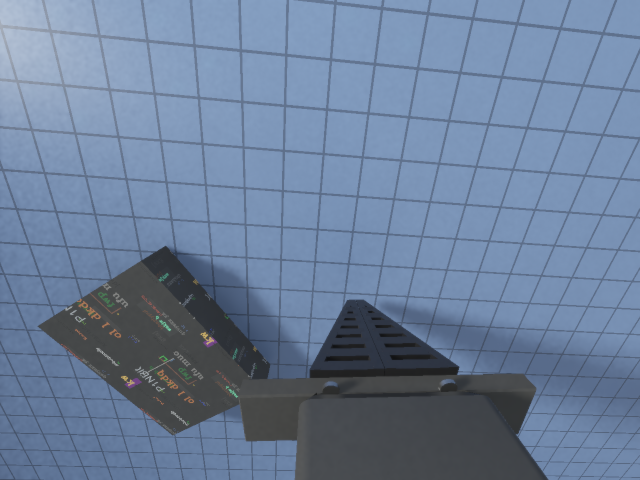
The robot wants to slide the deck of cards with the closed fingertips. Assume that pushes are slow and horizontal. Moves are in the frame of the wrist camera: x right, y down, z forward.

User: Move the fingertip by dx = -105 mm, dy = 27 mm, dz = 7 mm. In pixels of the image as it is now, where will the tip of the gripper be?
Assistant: [167, 347]

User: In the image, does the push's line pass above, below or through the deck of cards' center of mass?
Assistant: Through it

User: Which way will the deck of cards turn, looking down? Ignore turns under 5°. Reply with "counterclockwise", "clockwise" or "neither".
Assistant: neither

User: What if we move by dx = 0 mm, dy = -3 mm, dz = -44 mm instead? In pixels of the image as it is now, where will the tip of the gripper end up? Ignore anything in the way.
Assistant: [373, 328]

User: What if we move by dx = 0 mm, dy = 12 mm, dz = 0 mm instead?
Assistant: [355, 325]

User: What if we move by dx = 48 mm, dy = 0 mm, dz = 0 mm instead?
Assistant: [445, 303]

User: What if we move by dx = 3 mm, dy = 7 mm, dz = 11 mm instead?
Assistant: [358, 310]

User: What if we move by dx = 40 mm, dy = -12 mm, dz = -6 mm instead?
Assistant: [436, 283]
